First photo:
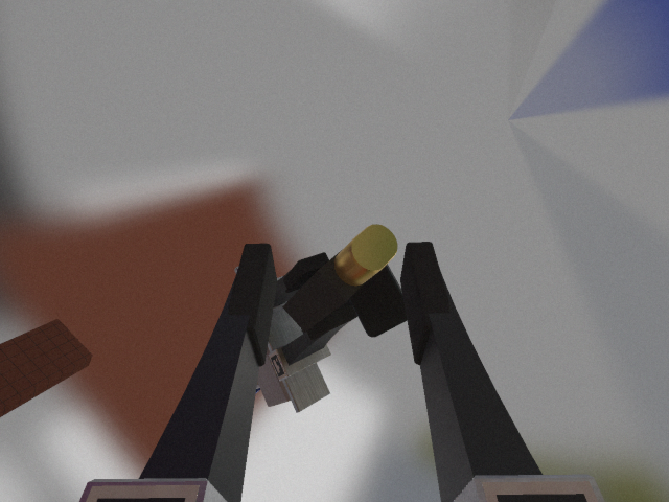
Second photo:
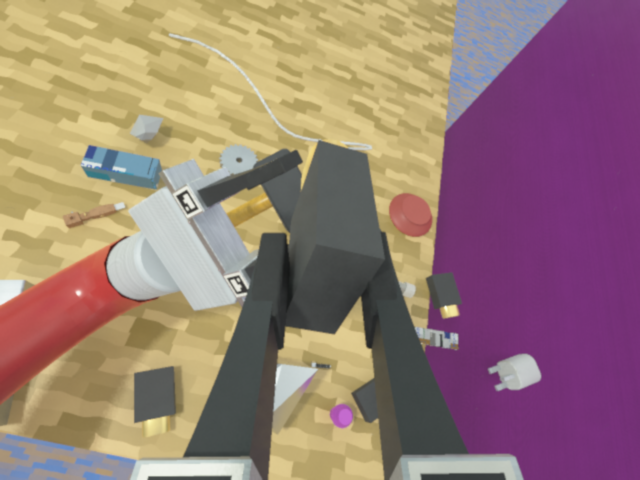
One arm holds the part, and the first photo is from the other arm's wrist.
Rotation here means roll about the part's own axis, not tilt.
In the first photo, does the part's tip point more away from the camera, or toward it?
toward
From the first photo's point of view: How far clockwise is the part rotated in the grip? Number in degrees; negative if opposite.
-18
